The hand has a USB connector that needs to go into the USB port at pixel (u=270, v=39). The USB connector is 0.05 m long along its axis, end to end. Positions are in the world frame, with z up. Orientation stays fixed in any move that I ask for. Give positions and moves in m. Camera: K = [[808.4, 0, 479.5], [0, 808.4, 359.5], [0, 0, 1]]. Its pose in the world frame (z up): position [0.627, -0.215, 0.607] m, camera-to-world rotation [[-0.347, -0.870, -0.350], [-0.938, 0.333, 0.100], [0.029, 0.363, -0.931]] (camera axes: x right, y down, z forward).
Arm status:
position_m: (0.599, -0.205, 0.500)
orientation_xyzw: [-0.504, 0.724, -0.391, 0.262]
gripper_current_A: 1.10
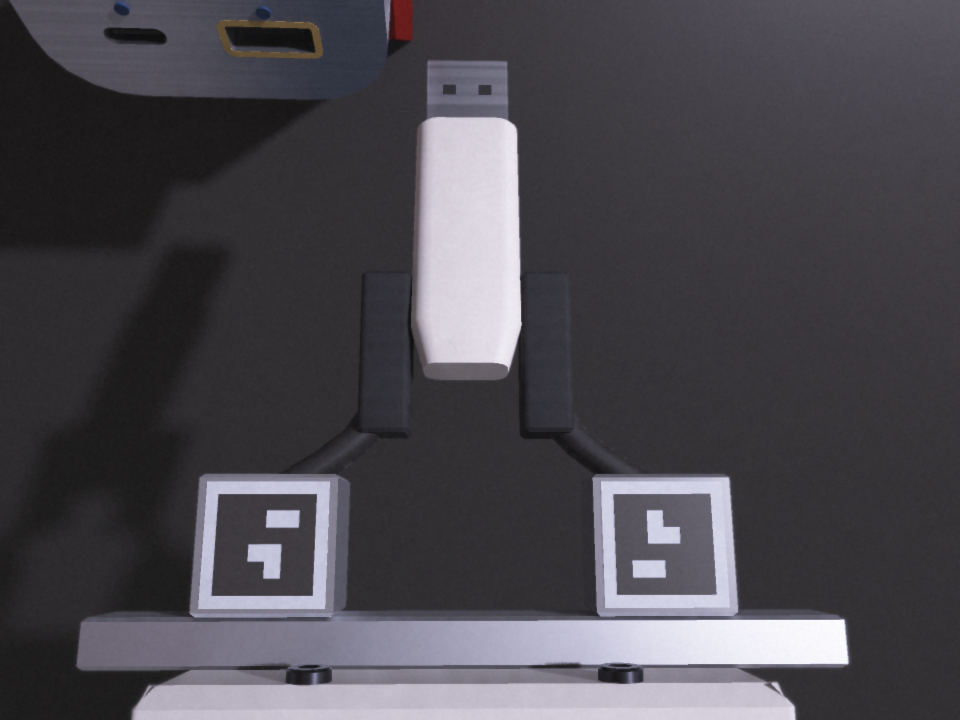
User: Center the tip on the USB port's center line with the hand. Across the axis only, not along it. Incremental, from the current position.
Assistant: (0.014, 0.025, 0.004)

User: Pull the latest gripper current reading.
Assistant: 1.10 A
